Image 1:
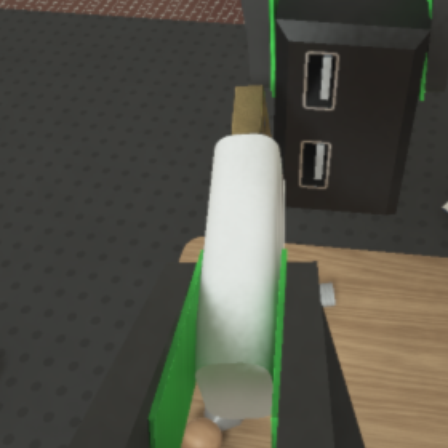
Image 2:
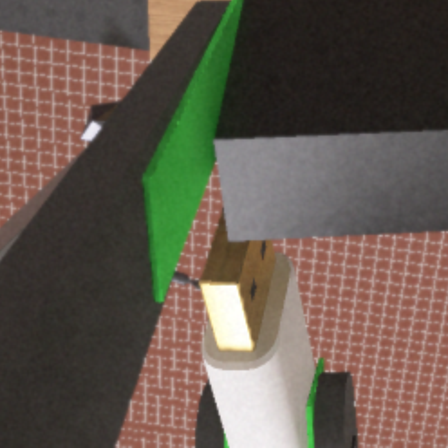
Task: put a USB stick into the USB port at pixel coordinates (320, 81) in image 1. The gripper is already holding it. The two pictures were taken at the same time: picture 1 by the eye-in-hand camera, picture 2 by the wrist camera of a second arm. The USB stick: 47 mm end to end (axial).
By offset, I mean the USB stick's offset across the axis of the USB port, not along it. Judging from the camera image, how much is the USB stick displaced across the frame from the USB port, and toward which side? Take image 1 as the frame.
10.5 mm toward the left

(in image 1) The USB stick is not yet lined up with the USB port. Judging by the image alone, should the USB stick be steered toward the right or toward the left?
Toward the right

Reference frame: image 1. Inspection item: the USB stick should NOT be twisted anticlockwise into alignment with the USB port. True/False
True

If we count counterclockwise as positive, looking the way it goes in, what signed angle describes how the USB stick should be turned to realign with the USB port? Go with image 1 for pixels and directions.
-7°

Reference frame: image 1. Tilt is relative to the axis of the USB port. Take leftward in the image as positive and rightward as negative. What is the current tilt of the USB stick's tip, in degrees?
4°

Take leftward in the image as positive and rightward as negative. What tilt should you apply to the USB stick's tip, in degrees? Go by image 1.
-4°

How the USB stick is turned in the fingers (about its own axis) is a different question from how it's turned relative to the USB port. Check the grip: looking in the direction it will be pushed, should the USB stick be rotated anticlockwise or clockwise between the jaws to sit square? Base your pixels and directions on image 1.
It should be rotated clockwise between the jaws.

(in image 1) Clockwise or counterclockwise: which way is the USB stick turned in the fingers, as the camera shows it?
counterclockwise

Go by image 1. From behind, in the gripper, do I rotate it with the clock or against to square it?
with
